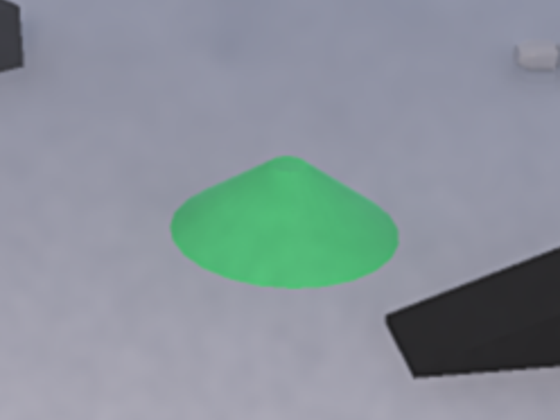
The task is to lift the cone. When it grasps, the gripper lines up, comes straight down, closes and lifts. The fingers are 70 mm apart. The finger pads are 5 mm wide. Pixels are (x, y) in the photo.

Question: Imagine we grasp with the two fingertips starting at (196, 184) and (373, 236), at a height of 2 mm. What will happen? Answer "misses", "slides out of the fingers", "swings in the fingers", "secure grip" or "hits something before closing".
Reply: hits something before closing
